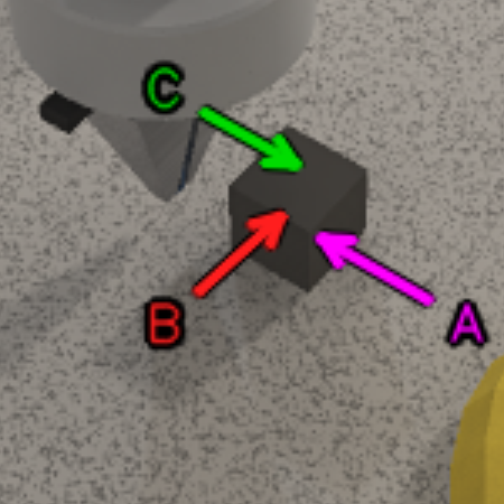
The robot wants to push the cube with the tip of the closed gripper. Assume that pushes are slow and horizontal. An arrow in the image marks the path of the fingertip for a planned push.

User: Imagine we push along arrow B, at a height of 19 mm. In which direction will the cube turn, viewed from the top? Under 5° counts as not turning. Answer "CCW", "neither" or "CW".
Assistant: neither
